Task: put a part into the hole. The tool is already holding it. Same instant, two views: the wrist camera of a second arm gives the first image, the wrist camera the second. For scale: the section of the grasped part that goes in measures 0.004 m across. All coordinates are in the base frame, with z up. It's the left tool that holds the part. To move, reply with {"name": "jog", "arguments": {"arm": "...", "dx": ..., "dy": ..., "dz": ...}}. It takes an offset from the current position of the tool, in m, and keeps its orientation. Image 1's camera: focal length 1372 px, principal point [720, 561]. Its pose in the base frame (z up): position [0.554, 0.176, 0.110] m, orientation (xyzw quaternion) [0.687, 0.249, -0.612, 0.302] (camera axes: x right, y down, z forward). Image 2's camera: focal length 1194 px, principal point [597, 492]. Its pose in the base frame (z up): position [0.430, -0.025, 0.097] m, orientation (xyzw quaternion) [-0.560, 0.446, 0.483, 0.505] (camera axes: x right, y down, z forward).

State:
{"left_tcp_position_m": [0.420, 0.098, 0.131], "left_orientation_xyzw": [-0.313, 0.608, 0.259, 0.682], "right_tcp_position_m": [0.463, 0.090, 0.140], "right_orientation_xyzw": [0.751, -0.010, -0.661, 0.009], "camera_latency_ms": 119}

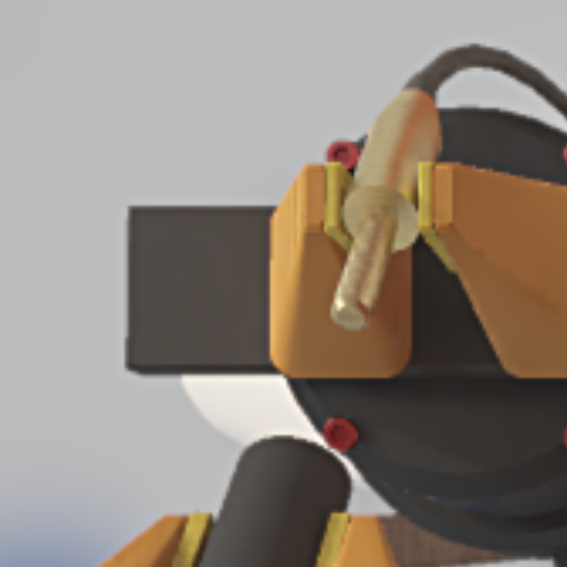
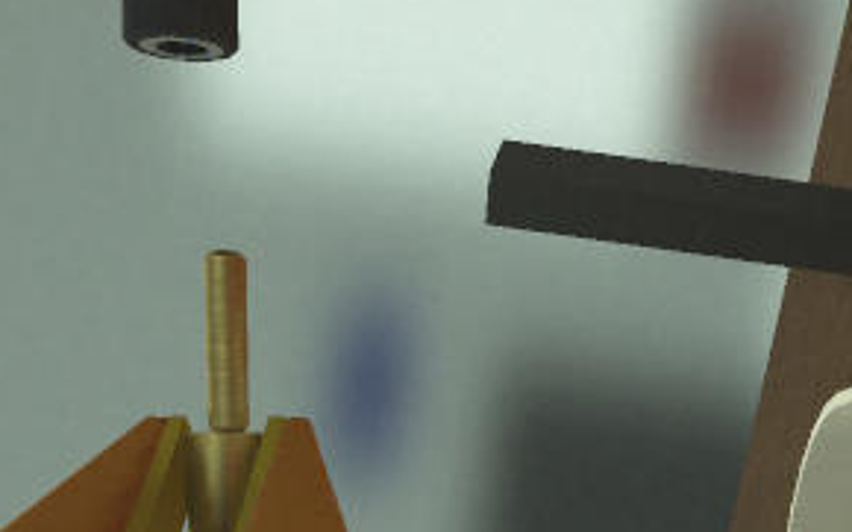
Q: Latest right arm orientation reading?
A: [0.751, -0.010, -0.661, 0.009]
